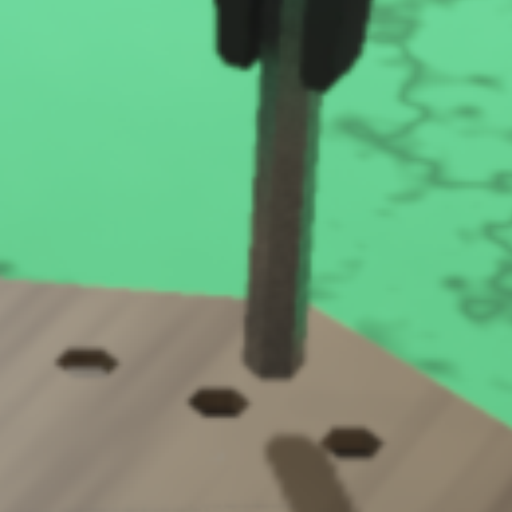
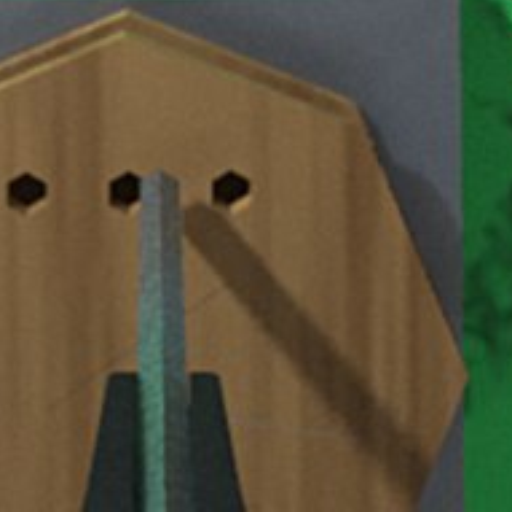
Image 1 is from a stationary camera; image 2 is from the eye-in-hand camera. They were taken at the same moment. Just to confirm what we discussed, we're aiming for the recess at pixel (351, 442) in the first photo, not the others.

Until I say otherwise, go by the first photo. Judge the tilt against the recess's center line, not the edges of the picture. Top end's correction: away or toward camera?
away
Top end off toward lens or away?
toward
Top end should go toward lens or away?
away
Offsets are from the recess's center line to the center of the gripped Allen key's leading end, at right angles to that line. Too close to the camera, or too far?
Too far.
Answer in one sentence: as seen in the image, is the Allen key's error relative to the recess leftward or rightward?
Its error is leftward.
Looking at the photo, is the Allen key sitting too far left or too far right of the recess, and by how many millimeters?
Too far left, 8 mm
